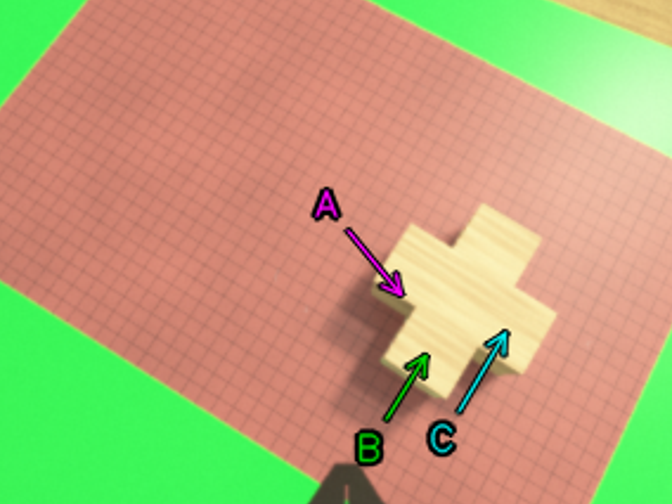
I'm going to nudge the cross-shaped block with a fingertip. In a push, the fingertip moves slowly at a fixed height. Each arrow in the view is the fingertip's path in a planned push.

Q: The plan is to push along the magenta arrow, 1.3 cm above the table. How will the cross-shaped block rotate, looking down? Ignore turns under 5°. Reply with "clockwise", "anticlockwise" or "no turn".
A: anticlockwise
